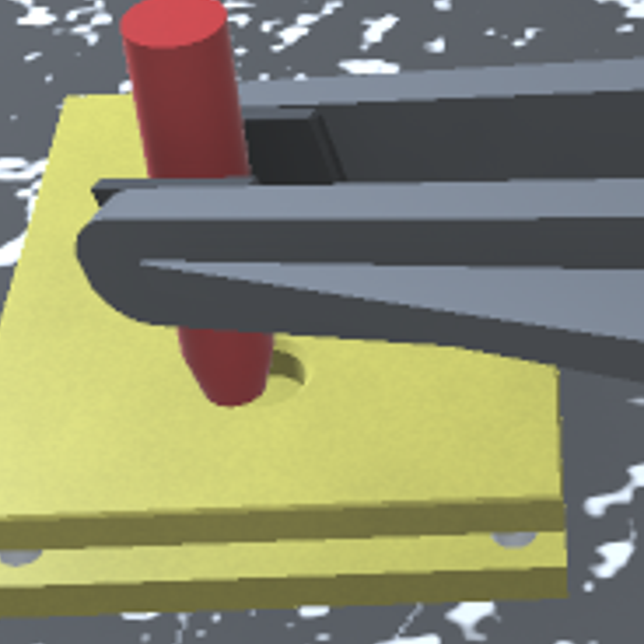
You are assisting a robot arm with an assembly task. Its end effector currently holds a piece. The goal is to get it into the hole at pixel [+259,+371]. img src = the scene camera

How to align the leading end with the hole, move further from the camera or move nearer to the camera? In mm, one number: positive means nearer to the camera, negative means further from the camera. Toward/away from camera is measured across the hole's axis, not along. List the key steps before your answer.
Leading end at (234, 386), hole at (259, 371)
Gap along the axis ≈ 9.0 mm
Pushed straight in, it lands at (245, 450)
Its miss has a component of 75.1 px nearer to the camera
Scale that way ≈ 5.95 px/mm
Offset = 75.1 / 5.95 = 12.6 mm
Answer: -12.6
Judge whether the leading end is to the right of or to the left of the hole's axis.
left
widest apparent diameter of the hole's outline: 91 px
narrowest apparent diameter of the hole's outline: 57 px
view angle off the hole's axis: 51 degrees
